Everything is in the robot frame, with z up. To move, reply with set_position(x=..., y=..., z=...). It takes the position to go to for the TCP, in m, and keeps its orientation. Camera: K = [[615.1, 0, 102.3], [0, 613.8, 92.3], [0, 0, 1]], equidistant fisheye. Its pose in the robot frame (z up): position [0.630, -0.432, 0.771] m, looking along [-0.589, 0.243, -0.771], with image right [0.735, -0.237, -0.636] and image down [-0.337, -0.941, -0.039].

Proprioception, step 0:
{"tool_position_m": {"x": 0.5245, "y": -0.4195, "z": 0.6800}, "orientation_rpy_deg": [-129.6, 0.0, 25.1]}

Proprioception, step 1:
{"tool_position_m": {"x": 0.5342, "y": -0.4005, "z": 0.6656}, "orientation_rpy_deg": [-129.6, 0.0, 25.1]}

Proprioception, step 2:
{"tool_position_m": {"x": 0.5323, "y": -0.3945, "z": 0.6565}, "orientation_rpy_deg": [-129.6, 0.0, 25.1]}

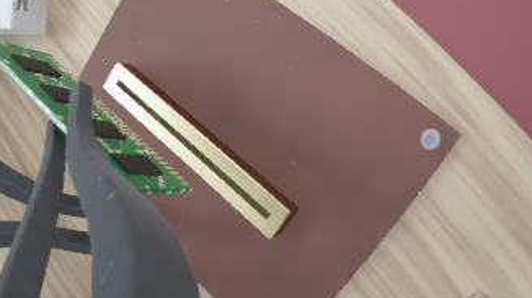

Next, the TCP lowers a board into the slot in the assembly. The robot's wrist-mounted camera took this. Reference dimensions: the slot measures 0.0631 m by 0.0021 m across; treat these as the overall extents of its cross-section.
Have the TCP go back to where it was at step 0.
set_position(x=0.5245, y=-0.4195, z=0.6800)

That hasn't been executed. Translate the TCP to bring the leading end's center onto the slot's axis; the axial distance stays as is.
set_position(x=0.5432, y=-0.4061, z=0.6565)

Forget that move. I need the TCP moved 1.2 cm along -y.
set_position(x=0.5323, y=-0.4065, z=0.6565)
